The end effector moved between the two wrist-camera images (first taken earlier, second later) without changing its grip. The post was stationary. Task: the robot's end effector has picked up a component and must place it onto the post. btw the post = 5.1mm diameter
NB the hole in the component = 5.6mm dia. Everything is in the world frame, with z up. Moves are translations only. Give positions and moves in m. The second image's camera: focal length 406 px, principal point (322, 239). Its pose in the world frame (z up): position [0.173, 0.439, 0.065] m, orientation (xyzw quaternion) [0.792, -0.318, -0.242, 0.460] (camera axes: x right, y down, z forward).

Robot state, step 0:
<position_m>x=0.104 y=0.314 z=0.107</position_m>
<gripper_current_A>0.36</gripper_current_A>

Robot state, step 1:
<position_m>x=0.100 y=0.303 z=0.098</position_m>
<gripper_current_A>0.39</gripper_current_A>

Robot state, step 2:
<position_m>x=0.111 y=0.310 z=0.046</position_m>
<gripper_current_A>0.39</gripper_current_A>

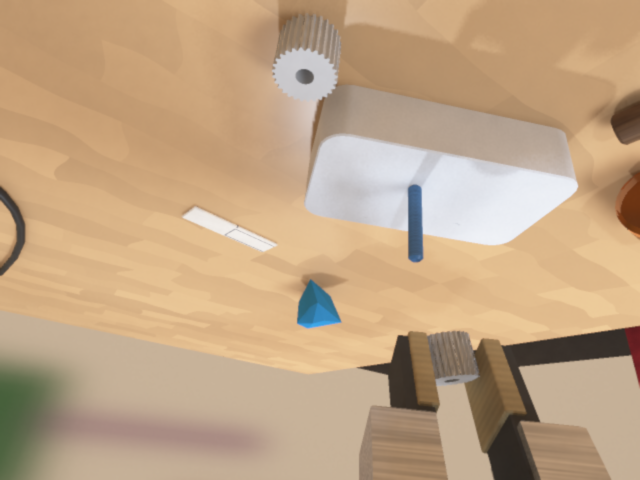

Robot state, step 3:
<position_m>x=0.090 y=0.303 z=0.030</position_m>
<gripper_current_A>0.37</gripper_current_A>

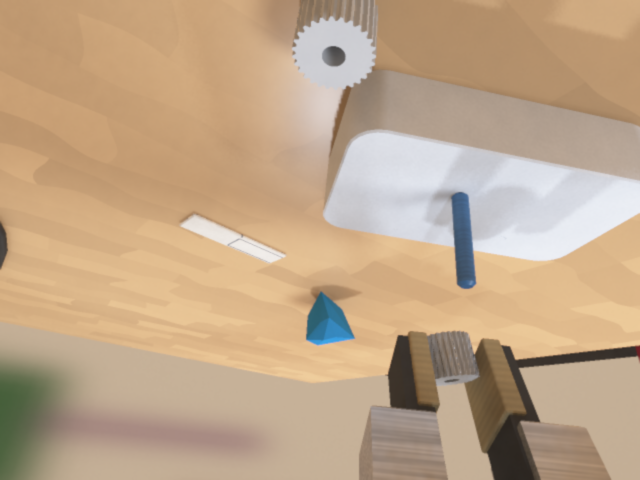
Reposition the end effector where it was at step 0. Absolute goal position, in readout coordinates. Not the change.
x=0.104 y=0.314 z=0.107

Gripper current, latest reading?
0.37 A

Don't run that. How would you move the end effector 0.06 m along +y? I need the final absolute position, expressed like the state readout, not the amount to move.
x=0.090 y=0.363 z=0.030
